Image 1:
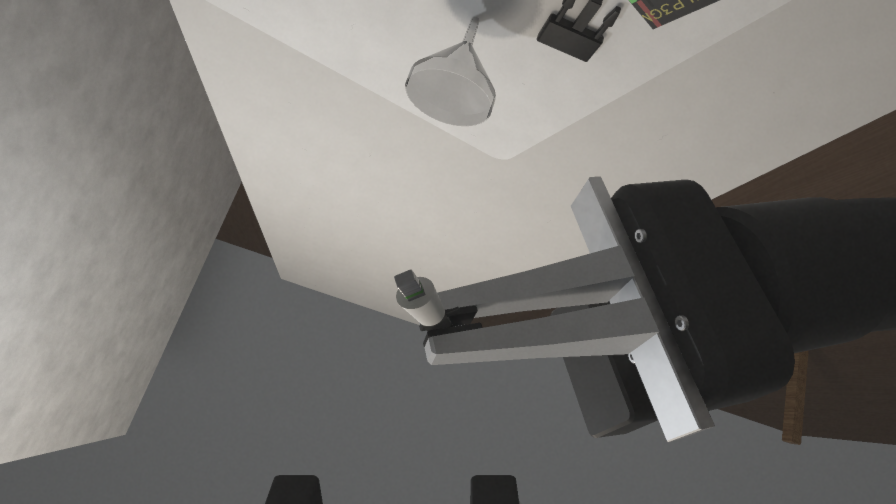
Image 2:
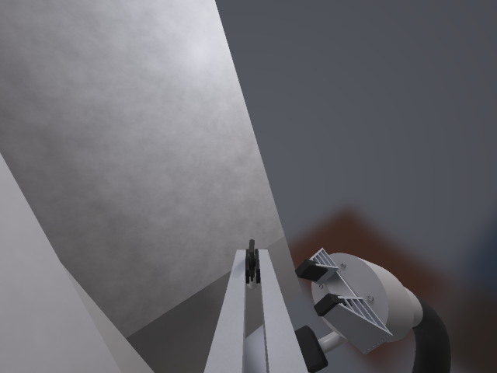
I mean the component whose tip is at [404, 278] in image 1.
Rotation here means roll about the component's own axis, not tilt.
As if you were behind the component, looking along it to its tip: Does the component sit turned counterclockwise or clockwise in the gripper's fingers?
Clockwise
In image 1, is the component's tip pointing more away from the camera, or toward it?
Toward
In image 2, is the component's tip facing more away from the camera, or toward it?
Away
